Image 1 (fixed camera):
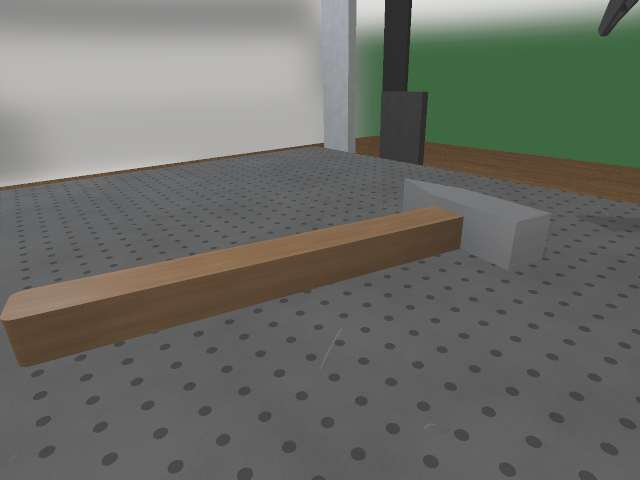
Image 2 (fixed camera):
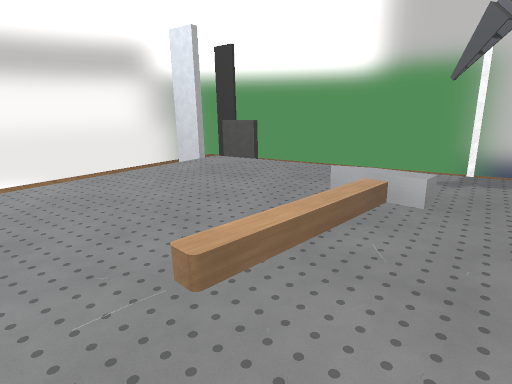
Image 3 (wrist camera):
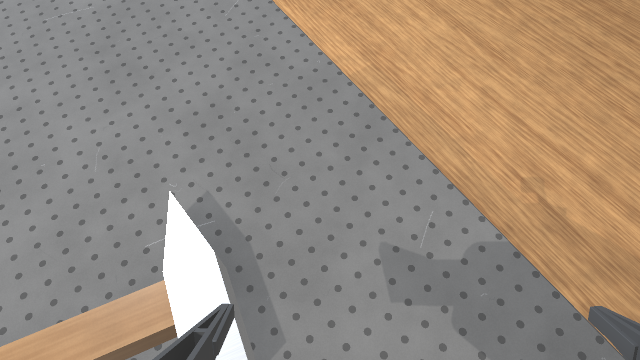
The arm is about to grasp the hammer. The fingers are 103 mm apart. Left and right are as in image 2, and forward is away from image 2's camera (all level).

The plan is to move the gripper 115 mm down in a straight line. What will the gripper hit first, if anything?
Nothing
